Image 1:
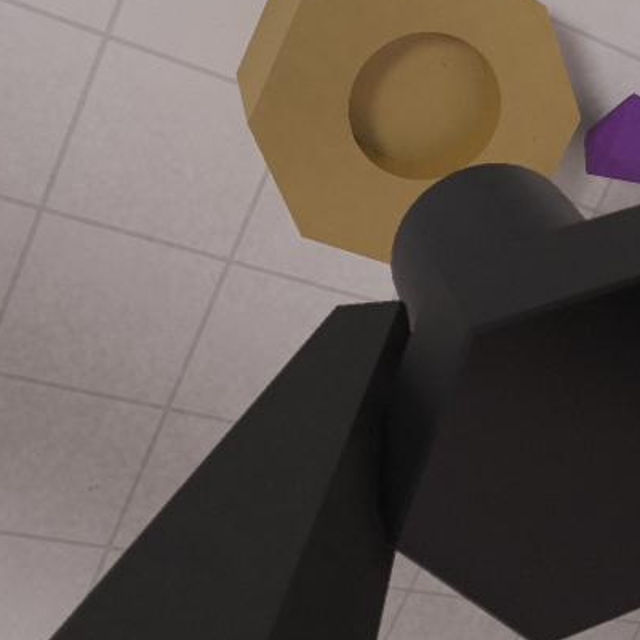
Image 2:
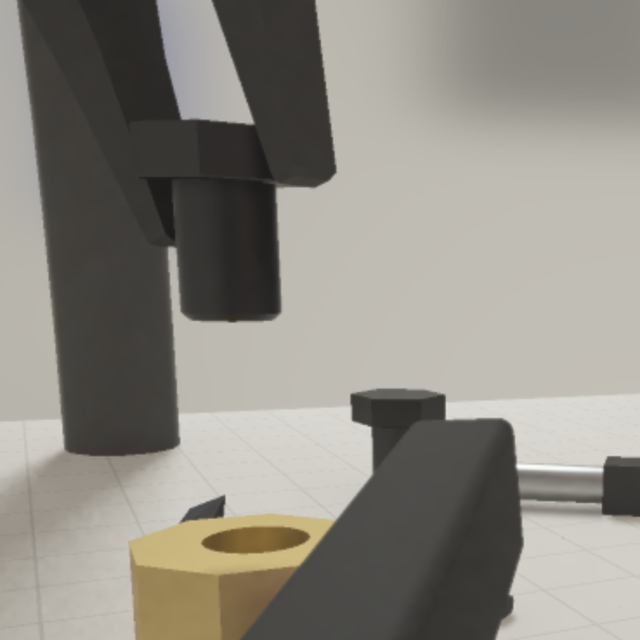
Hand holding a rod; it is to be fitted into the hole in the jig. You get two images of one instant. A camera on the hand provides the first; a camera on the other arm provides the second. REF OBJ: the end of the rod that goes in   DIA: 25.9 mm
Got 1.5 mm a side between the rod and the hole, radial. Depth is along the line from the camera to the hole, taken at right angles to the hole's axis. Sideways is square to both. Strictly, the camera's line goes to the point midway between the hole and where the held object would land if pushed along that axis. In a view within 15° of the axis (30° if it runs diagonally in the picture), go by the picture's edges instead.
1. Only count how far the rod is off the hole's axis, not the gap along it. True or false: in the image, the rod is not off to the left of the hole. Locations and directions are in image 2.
False
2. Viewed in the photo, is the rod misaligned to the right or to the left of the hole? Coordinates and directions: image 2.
Left
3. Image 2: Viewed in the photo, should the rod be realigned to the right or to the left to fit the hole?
Right
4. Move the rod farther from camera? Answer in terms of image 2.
No
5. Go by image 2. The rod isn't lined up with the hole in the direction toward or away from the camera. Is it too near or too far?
Too far
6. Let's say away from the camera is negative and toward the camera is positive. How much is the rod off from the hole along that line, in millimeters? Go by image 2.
-4 mm
